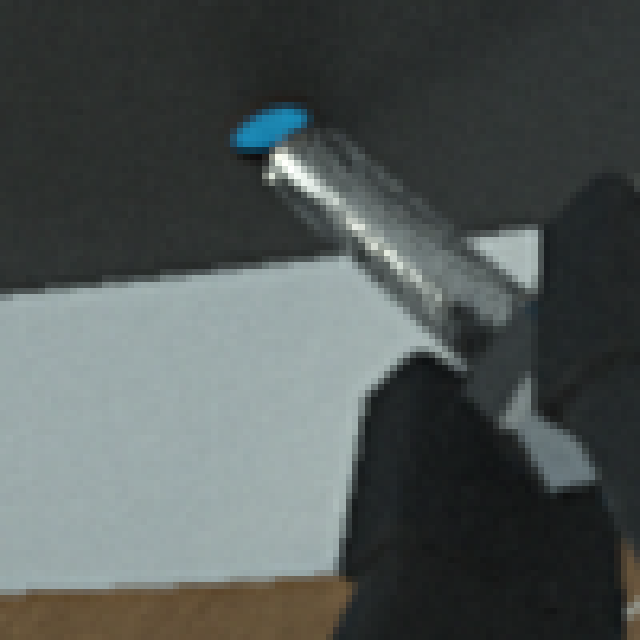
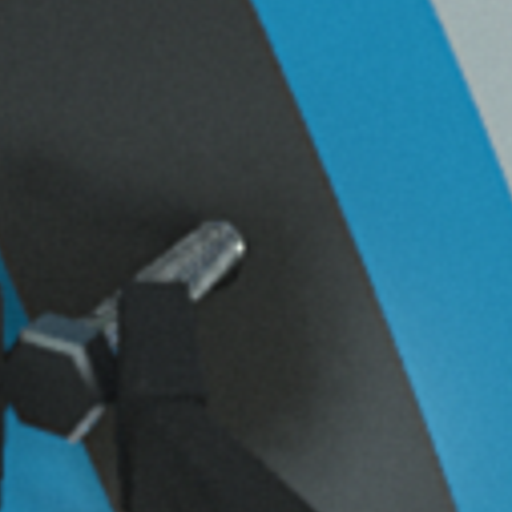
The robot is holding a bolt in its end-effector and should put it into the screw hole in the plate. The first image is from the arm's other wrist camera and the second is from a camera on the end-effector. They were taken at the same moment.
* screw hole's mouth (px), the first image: [274, 137]
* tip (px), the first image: [305, 161]
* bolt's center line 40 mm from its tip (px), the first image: [490, 323]
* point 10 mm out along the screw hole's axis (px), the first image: [305, 218]
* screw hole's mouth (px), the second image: [215, 264]
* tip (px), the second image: [219, 244]
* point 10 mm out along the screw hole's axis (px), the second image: [225, 270]
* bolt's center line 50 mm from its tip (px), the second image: [70, 369]
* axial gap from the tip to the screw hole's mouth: 0.21 cm
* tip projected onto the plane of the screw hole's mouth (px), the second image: [217, 243]
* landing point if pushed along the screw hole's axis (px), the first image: [299, 145]
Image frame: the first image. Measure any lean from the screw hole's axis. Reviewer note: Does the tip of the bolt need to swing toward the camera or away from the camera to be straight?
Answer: The tip needs to swing 30° toward the camera.
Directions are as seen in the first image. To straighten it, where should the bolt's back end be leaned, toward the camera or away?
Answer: It should be leaned away from the camera.
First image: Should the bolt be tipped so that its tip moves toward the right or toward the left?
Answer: Its tip should move toward the right.
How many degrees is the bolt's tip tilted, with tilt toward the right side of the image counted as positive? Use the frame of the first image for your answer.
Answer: -12°
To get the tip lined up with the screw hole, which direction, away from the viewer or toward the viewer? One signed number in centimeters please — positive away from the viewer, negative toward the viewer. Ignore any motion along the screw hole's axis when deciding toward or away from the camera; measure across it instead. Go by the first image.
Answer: -0.28
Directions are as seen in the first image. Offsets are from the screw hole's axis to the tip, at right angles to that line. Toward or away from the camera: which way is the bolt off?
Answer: Away from the camera
